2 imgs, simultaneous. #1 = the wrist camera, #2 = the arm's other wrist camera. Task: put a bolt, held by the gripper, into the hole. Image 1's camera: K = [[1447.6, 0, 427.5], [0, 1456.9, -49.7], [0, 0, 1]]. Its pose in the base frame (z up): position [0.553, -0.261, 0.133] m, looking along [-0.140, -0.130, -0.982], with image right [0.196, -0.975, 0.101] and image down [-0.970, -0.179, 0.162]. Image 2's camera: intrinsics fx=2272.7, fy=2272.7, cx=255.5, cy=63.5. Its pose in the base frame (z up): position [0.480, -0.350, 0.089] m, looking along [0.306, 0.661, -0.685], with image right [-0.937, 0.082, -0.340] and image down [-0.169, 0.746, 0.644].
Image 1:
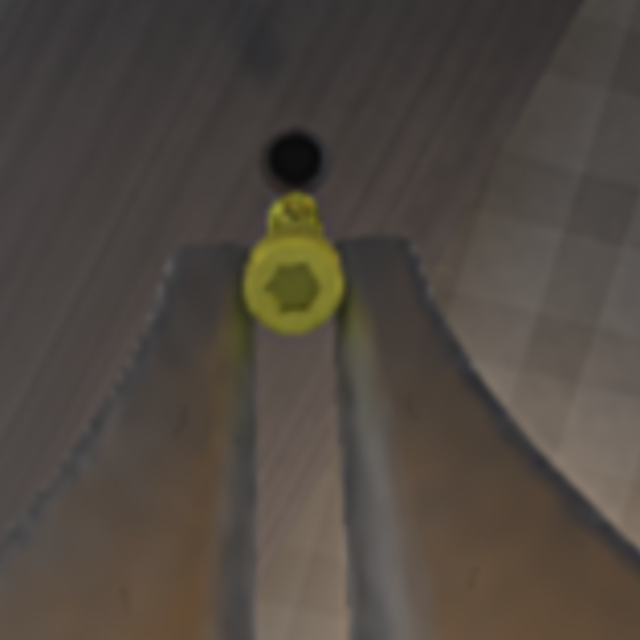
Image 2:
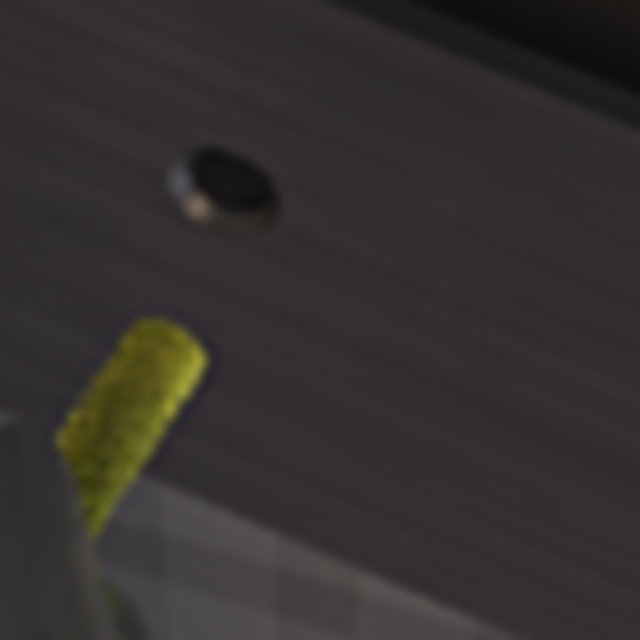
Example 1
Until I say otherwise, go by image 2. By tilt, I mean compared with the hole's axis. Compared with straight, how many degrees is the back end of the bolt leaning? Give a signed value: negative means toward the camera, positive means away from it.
+5°
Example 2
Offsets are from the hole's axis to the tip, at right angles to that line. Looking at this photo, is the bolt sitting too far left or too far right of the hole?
It's sitting too far right.
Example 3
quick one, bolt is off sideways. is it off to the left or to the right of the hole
to the right
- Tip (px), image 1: (295, 217)
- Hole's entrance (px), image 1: (295, 162)
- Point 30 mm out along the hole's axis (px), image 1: (300, 305)
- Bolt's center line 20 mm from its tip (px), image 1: (293, 284)
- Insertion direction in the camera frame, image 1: [-0.10, -0.16, 0.98]
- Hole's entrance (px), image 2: (224, 191)
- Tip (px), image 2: (168, 345)
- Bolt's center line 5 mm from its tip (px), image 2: (117, 423)
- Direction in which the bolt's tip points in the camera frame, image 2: [0.45, -0.65, 0.61]
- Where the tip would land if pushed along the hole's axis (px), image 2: (244, 194)
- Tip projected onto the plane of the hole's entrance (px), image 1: (294, 175)
